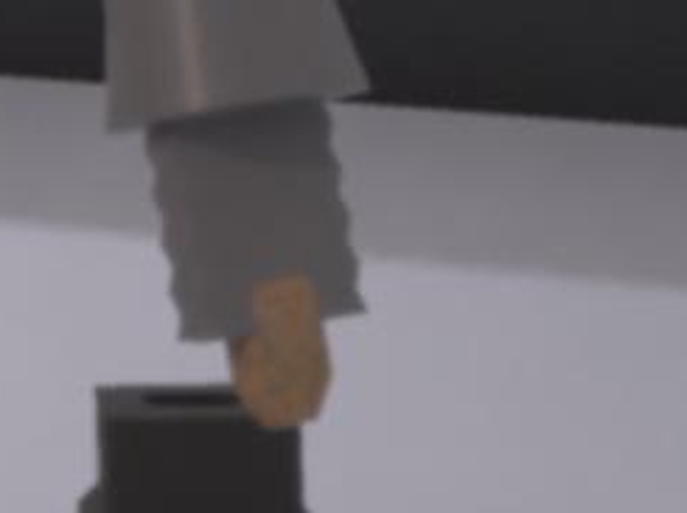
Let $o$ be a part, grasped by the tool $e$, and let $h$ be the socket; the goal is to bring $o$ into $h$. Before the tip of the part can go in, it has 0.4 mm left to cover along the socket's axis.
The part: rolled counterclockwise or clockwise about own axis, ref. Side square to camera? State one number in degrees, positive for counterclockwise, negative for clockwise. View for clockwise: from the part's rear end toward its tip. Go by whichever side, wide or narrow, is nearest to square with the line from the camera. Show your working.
Across its tip, its midline runs from (267, 427) to (313, 417)
Square to the camera, that would run from (263, 426) to (317, 419)
So it's rolled about 29° counterclockwise
=> 29
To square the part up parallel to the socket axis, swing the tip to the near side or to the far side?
Far side
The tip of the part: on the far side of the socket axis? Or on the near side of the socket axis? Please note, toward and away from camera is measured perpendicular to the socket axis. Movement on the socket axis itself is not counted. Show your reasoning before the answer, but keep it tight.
Tip at (290, 422), socket at (192, 399)
Gap along the axis ≈ 0.4 mm
Pushed straight in, it lands at (290, 429)
Its miss has a component of 28.7 px to the near side
Scale that way ≈ 3.14 px/mm
Offset = 28.7 / 3.14 = 9.1 mm
=> Near side
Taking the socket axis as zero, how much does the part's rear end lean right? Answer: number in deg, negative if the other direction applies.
-8
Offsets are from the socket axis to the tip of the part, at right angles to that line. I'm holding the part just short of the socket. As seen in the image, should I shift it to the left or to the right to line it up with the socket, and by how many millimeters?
To the left, 6.3 mm
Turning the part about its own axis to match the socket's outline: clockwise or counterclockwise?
Clockwise
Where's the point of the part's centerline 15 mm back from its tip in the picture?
(247, 186)
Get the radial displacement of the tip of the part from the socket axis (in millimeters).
11.1
